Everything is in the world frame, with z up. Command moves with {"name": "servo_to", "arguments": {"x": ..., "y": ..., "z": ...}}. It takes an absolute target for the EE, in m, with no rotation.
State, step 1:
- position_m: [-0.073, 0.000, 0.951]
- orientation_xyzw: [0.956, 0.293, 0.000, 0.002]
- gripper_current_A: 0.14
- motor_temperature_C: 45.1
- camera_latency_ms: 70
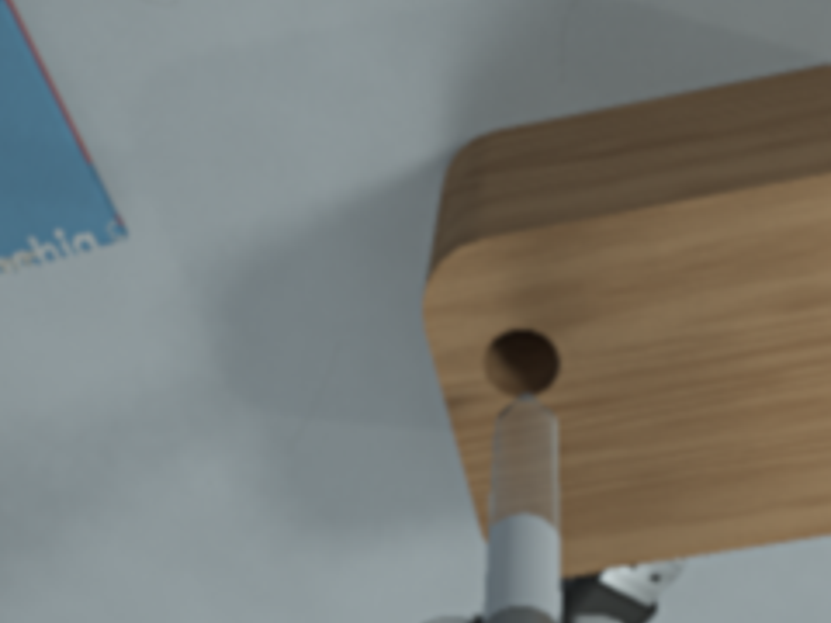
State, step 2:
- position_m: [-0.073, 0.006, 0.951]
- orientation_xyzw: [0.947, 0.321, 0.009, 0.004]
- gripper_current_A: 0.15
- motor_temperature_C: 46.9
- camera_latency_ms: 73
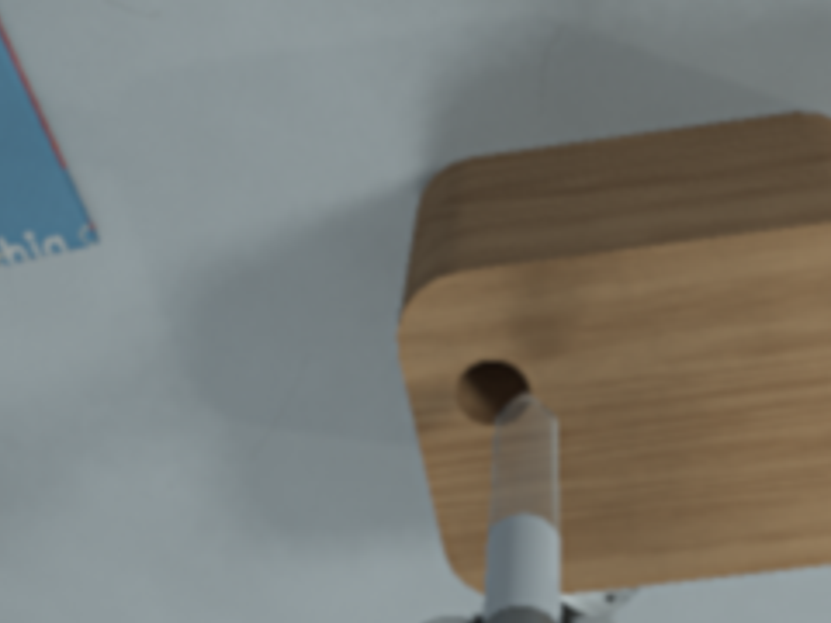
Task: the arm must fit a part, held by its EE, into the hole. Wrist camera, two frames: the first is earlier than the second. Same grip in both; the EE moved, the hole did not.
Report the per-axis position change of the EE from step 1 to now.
[0.000, 0.006, 0.000]
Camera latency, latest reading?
73 ms
